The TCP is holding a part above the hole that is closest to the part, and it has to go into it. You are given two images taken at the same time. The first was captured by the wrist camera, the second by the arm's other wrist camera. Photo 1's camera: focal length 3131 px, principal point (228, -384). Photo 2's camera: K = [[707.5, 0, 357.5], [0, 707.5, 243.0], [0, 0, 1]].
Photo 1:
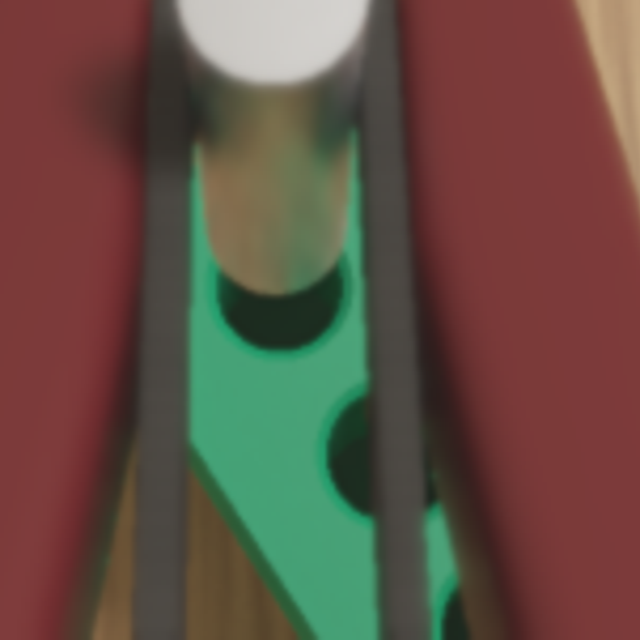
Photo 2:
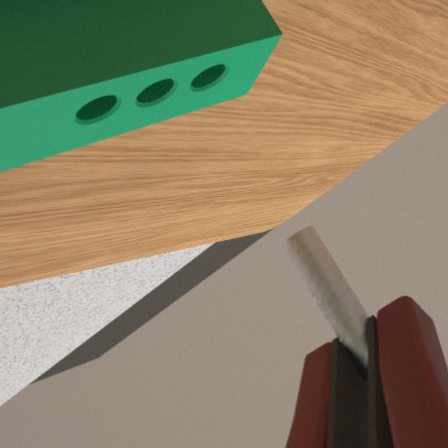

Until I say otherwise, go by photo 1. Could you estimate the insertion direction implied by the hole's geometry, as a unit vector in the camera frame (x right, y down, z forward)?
[0.02, 0.38, 0.92]
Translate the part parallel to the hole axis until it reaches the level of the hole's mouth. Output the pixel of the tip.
(279, 348)
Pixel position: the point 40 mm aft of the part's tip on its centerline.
(273, 23)
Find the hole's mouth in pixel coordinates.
(279, 285)
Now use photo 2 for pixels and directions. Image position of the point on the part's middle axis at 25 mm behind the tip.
(361, 339)
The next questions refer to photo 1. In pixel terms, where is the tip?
(275, 222)
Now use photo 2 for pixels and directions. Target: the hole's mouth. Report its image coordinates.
(209, 78)
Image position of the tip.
(297, 235)
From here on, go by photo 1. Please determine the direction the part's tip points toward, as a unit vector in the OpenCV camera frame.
[0.02, 0.39, 0.92]
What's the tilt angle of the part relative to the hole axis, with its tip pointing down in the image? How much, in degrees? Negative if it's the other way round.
0
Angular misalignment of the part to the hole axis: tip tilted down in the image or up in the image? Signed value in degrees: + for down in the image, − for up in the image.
0
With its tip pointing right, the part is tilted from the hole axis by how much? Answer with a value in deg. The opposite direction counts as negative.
0
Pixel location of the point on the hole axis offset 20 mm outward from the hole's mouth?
(277, 223)
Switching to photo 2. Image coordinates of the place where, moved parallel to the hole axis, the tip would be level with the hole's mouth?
(199, 75)
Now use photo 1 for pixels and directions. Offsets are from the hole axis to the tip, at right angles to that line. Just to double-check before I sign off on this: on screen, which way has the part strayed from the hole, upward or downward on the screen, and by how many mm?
Downward, 4.1 mm
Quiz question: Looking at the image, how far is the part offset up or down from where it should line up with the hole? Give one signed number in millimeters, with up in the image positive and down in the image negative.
-4.1 mm
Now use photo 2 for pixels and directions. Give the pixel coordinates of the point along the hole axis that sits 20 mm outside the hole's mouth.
(256, 154)
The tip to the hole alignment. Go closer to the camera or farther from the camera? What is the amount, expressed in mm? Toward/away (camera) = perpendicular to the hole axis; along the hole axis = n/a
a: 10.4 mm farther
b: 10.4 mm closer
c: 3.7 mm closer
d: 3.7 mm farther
d
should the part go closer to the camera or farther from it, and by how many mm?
farther from the camera, 3.7 mm
